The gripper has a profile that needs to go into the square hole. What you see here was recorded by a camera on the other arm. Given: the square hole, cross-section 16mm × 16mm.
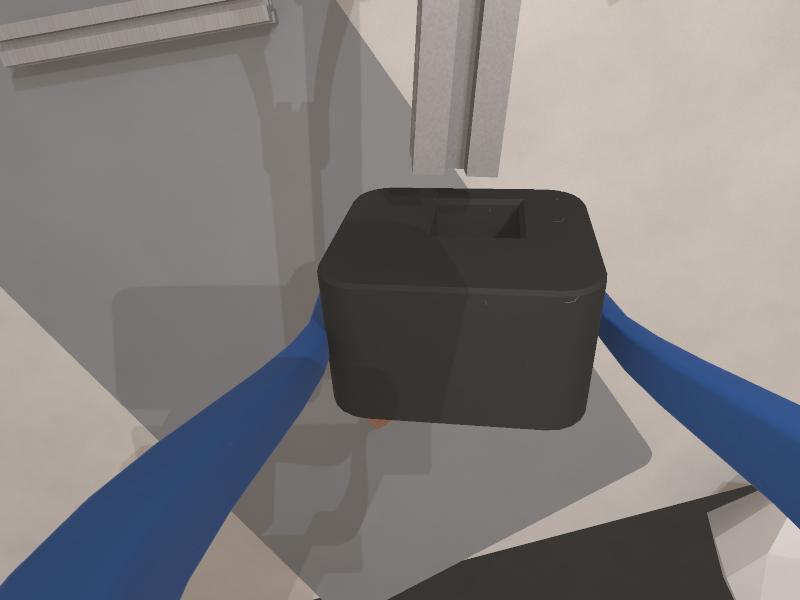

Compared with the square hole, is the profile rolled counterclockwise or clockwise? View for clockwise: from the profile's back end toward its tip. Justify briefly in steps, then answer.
Across its tip, its midline runs from (411, 161) to (491, 164)
Matched to the square hole, that would run from (411, 159) to (491, 166)
So it's rolled about 10° counterclockwise
Answer: Counterclockwise
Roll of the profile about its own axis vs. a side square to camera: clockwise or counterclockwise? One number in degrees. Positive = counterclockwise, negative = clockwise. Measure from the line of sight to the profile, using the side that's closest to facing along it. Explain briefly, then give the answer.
Across its tip, its midline runs from (411, 161) to (491, 164)
Square to the camera, that would run from (411, 160) to (491, 166)
So it's rolled about 7° counterclockwise
Answer: 7
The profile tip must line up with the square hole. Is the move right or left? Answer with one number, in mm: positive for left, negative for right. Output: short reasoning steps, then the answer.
Tip at (451, 163), square hole at (476, 216)
Gap along the axis ≈ 8.5 mm
Pushed straight in, it lands at (451, 205)
Its miss has a component of 25.1 px left
Scale that way ≈ 5.3 px/mm
Offset = 25.1 / 5.3 = 4.7 mm
Answer: -4.7
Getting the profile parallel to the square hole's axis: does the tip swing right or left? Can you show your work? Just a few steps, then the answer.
Tip at (451, 163)
20 mm back along its center line: (461, 46)
If it were straight, that would be at (451, 46)
The difference has a component of 10.2 px right
At about 5.96 px/mm, that's 10.2 / 5.96 = 1.7 mm
Its back end leans asin(1.7 / 20) = 5° that way, so its tip points left
Answer: Right
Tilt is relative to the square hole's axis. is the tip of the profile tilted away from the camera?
no
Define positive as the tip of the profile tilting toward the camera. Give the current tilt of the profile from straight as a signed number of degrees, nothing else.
2
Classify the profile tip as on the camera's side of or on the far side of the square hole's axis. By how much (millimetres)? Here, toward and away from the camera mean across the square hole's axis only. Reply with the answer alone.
Far side, 5.2 mm
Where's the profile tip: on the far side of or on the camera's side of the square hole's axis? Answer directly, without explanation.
Far side
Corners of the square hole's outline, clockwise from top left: (437, 199), (518, 200), (521, 236), (428, 233)
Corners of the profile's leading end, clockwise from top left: (409, 150), (485, 153), (497, 177), (412, 174)
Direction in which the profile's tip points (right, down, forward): [-0.05, 0.86, 0.51]
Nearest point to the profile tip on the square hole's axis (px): (477, 172)
